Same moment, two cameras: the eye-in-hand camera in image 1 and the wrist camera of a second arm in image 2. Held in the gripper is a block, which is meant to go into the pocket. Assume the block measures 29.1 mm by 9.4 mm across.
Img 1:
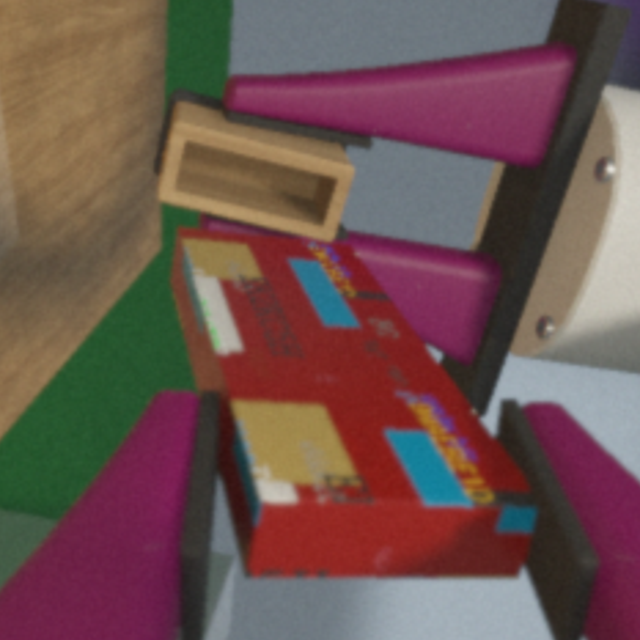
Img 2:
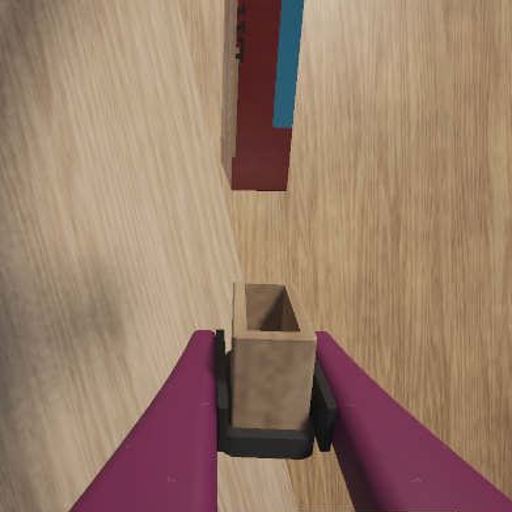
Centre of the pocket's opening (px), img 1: (256, 184)
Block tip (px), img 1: (261, 262)
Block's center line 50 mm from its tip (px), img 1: (337, 416)
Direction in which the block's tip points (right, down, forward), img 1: [-0.20, -0.44, 0.87]
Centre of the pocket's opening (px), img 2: (268, 304)
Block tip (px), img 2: (248, 174)
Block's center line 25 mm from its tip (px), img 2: (256, 23)
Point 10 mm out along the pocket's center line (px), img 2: (271, 259)
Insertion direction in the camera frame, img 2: [-0.02, 0.94, 0.35]
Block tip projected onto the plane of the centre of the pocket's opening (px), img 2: (243, 304)
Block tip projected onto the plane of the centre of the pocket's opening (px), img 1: (252, 212)

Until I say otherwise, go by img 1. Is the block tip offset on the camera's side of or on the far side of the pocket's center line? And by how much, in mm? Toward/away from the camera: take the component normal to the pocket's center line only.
Far side, 5.3 mm

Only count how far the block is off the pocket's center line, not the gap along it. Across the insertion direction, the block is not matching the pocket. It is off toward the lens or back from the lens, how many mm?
Back from the lens, 5.3 mm.

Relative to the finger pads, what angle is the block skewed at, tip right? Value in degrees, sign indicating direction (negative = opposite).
-11

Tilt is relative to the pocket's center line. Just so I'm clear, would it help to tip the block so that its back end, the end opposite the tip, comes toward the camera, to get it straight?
Yes

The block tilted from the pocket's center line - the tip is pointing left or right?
Left

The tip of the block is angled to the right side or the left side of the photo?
It is angled to the left side.

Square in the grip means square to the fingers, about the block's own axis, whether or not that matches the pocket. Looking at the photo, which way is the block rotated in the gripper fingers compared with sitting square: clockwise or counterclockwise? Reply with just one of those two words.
clockwise

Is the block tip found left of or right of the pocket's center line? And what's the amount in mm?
Left, 1.7 mm

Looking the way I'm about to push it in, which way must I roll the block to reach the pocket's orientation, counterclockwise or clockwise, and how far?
Clockwise, 6°.

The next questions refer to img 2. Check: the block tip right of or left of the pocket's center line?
Left
